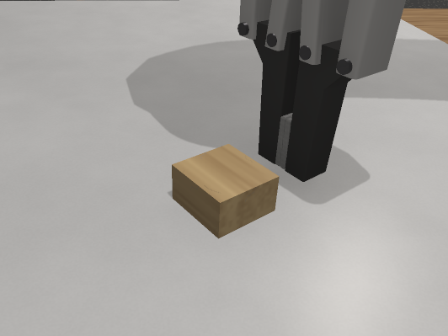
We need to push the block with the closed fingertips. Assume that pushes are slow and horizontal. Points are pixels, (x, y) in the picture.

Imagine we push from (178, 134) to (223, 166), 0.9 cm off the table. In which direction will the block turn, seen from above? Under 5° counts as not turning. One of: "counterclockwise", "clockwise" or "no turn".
clockwise
